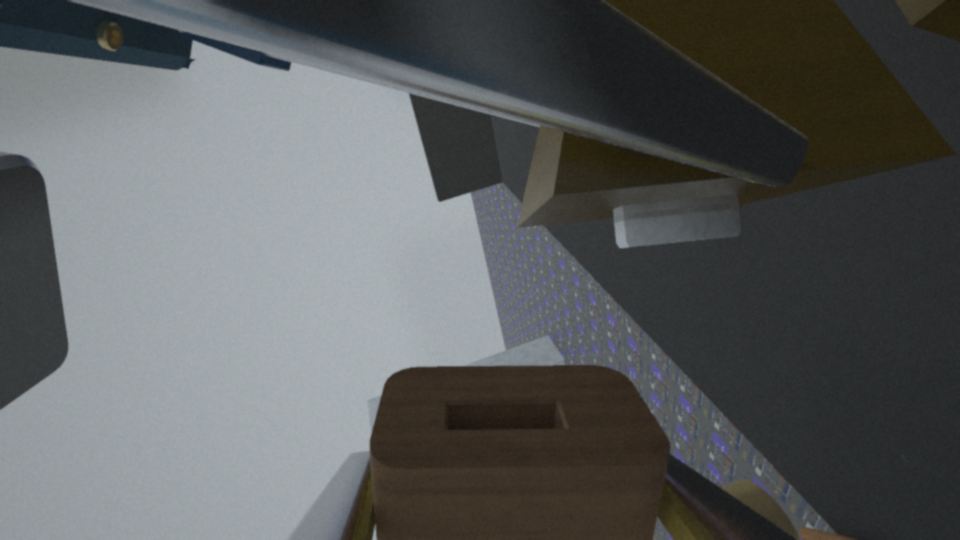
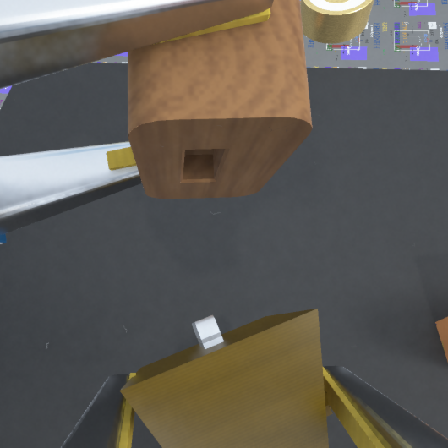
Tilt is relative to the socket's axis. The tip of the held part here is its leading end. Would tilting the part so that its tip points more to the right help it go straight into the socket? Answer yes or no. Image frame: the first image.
no
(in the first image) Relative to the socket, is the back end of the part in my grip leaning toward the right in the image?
No
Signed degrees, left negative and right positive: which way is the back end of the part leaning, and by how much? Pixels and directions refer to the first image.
-11°
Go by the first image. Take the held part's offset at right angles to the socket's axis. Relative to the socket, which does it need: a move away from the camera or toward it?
toward
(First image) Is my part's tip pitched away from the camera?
No.
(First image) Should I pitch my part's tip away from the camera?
Yes.
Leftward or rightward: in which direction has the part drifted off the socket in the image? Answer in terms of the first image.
Rightward
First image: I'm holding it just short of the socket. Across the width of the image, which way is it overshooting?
To the right.
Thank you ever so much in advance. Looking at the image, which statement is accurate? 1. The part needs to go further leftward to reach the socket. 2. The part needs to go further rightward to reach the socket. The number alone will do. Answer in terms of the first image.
1
